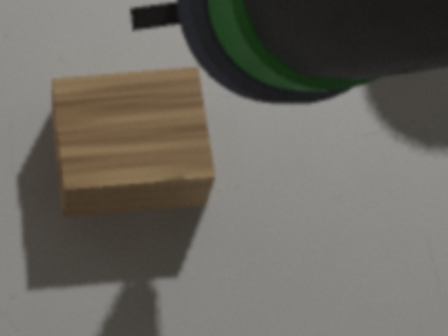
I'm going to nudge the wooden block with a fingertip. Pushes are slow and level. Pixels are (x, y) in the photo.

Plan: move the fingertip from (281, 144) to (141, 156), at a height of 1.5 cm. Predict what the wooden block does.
It slides, and turns clockwise by about 30° (seen from above).
